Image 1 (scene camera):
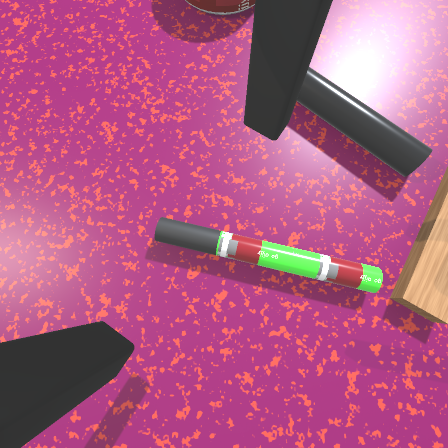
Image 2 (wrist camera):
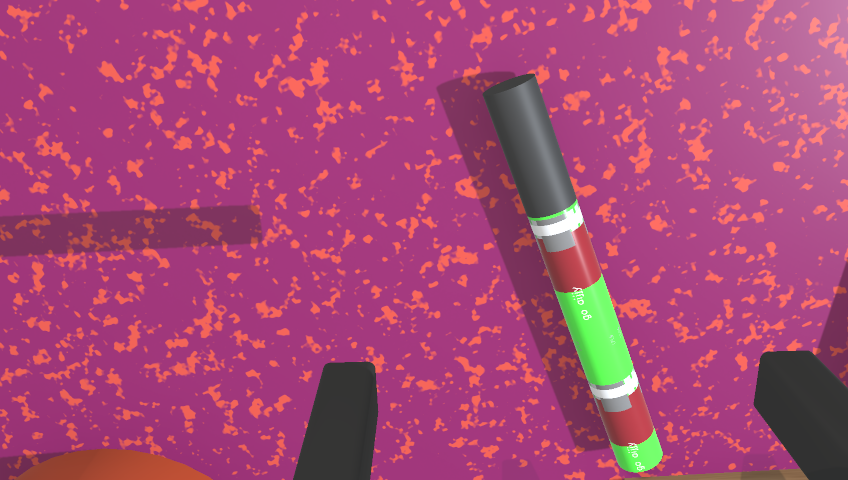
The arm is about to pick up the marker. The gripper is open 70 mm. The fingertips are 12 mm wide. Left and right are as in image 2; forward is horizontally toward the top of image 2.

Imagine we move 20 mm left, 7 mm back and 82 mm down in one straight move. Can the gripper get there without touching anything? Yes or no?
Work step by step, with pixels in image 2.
Path of the gripper's tip: [564, 381] to [448, 253]
Height above the table: 105 mm to 22 mm
Nothing is in the way.
Answer: Yes

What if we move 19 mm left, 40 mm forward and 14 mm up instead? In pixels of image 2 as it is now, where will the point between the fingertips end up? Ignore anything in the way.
[469, 199]

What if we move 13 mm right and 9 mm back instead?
[631, 421]

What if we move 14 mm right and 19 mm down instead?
[617, 335]

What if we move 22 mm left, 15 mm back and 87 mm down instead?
[441, 275]

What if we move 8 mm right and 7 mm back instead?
[603, 412]

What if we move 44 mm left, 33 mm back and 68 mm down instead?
[366, 354]

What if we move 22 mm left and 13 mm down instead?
[445, 348]
